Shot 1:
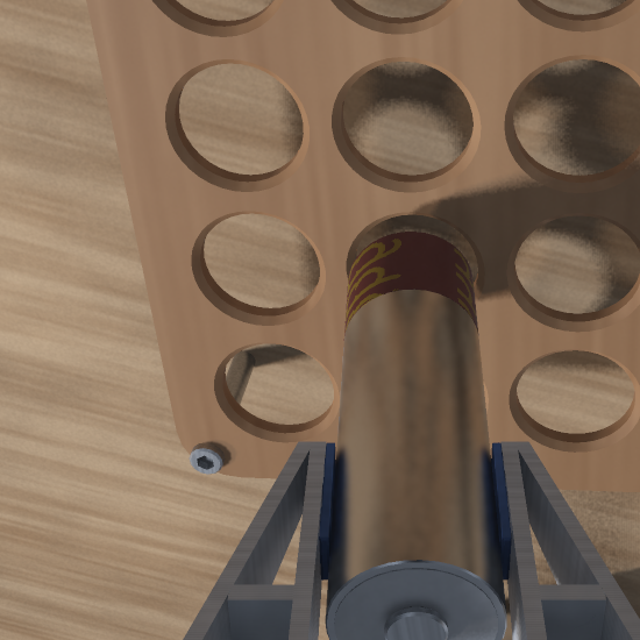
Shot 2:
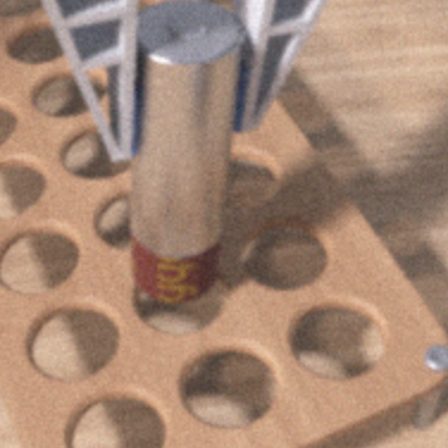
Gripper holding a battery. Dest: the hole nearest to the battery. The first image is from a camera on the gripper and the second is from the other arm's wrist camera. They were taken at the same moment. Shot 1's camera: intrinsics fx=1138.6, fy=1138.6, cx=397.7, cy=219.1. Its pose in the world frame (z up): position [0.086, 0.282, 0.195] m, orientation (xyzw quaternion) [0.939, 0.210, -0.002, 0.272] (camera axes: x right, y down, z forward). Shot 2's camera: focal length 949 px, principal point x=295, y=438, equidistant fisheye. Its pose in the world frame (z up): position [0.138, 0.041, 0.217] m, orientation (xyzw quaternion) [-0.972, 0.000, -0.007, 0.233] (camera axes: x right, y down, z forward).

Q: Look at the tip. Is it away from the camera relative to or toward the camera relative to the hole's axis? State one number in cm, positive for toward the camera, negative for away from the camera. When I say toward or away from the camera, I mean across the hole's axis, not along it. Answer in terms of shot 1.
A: +0.23

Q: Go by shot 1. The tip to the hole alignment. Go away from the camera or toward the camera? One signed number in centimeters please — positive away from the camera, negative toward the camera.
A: +0.23

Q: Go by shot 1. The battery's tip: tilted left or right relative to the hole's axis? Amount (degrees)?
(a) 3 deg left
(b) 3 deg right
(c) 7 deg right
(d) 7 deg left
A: d

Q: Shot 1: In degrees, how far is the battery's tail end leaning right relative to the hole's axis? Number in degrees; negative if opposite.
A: +7

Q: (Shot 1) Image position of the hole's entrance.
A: x=415, y=272

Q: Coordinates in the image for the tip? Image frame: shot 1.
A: x=410, y=283

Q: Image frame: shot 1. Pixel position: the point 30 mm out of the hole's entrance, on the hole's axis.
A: x=394, y=381

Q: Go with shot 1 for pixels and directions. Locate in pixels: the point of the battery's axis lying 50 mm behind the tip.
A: x=414, y=500

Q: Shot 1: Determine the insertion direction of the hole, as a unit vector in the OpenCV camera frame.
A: [0.12, -0.51, 0.85]

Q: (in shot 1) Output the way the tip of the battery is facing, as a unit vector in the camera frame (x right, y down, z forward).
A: [0.00, -0.52, 0.86]

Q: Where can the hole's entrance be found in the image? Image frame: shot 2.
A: x=181, y=292

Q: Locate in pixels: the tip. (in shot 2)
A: x=175, y=268

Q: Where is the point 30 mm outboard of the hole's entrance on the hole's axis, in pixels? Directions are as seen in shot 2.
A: x=169, y=212

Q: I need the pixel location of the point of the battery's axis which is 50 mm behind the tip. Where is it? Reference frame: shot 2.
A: x=182, y=109

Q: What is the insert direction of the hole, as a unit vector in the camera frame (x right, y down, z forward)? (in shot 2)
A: [-0.01, 0.45, 0.89]

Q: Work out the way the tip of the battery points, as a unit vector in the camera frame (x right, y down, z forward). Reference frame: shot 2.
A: [-0.12, 0.49, 0.86]

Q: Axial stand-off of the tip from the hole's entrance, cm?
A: 0.69 cm

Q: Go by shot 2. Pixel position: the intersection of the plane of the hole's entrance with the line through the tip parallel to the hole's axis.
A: x=178, y=286

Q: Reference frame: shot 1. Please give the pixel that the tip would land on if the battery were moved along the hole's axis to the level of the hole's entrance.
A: x=414, y=261

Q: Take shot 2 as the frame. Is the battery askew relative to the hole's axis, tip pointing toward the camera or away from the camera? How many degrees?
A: toward, 1 deg
